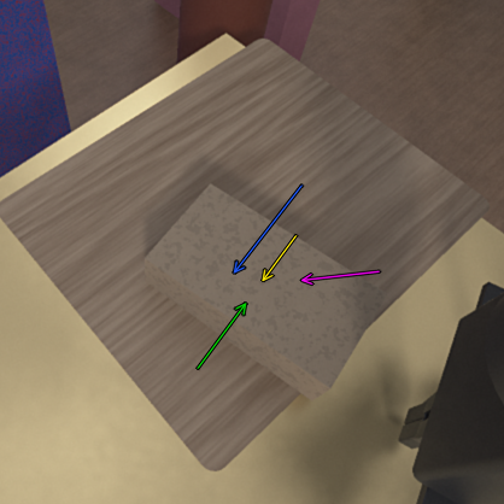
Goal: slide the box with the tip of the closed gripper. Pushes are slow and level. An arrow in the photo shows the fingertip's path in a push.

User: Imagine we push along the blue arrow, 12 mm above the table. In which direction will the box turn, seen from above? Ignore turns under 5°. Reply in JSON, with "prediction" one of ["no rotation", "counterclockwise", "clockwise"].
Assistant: {"prediction": "counterclockwise"}
